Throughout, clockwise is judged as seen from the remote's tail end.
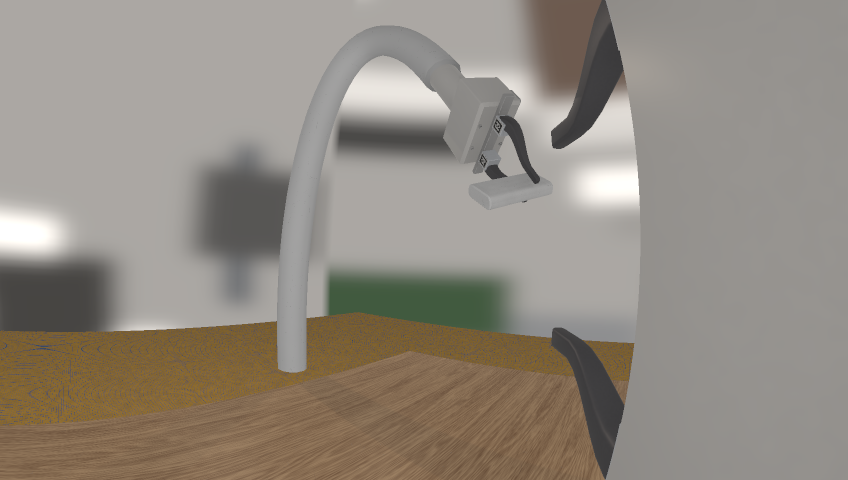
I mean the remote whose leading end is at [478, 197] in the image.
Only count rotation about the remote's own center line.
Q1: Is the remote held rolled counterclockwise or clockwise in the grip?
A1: Clockwise
